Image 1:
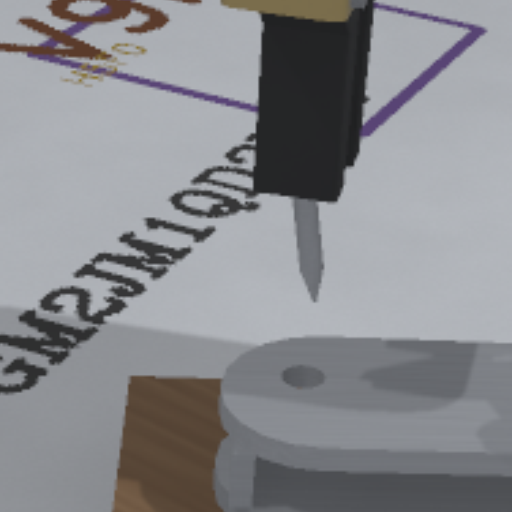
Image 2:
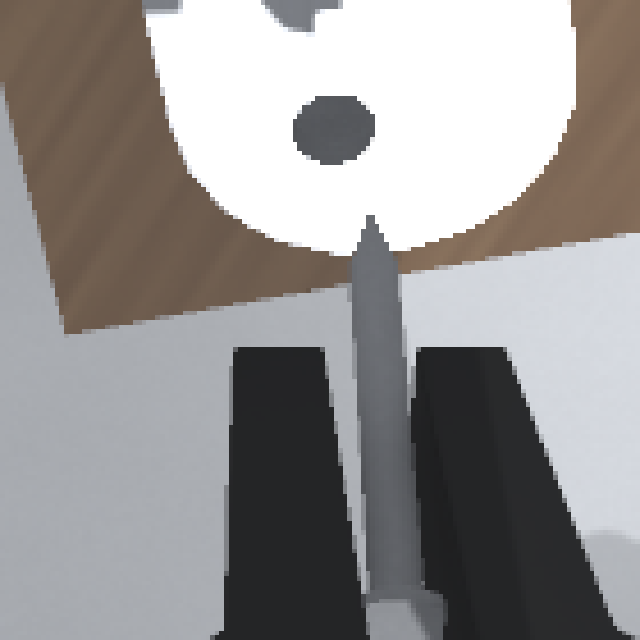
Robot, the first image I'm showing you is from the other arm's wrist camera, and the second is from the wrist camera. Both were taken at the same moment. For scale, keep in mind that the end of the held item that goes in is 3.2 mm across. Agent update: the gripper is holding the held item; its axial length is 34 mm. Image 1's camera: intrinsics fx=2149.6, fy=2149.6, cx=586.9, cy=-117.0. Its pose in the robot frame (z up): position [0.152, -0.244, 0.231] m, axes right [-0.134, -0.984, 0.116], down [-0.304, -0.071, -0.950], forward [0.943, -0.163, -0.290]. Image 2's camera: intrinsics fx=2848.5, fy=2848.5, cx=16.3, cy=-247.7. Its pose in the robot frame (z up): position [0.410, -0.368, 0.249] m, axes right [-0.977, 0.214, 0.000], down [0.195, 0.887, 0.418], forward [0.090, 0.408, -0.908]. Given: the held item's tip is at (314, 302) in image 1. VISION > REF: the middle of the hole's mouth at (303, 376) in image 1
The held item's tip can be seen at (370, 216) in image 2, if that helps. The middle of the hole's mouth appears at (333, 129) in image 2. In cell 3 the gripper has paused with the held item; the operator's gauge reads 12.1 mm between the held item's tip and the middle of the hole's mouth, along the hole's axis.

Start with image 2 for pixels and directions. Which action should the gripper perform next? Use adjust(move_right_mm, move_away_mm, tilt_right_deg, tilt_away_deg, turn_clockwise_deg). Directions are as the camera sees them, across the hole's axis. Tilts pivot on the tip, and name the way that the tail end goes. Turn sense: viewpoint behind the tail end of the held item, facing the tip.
adjust(-1.3, 0.6, 5, -10, 0)
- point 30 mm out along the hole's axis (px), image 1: (321, 175)
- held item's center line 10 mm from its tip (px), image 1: (308, 231)
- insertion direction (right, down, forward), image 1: [-0.12, 0.95, 0.29]
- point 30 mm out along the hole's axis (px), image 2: (384, 396)
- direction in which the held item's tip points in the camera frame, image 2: [0.05, -0.58, 0.82]
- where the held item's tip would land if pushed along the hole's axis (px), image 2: (350, 118)
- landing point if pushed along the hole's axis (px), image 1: (307, 381)

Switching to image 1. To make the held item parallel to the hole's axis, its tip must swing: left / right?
left

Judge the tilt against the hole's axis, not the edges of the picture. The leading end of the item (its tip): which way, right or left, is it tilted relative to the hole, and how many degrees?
Right, 10°
